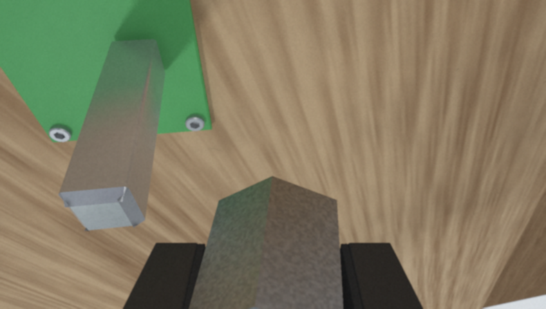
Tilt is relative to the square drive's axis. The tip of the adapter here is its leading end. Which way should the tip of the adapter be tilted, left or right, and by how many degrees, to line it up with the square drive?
Left, 13 degrees

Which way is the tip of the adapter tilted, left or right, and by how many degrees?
Right, 13 degrees

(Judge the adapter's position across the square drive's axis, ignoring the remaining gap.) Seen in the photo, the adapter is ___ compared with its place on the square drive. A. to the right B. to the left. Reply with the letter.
A

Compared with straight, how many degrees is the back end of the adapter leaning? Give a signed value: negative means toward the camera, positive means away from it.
-5°

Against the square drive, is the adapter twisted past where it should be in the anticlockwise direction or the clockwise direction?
anticlockwise

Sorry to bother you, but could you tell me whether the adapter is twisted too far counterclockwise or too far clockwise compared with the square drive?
Counterclockwise
